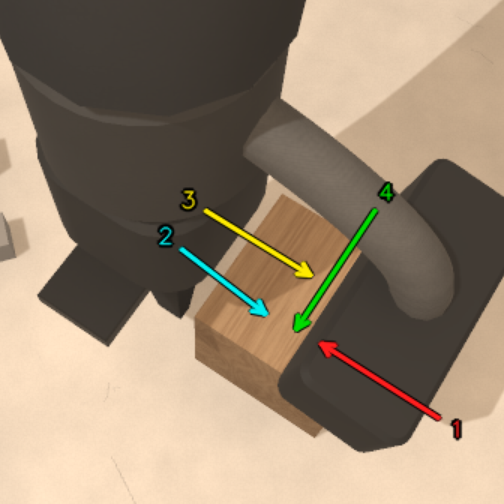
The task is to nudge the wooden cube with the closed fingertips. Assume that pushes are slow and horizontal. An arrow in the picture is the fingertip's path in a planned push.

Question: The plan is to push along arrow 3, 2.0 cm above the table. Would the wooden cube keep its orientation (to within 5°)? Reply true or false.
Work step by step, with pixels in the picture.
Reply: The push goes from (205, 210) to (310, 275).
In the picture, it goes mostly right.
The center of mass is at (299, 320). Projected to the push's height, it's at (296, 326).
The push's line passes above the center of mass.
Pushing right, above the center of mass, turns it clockwise.
Answer: false
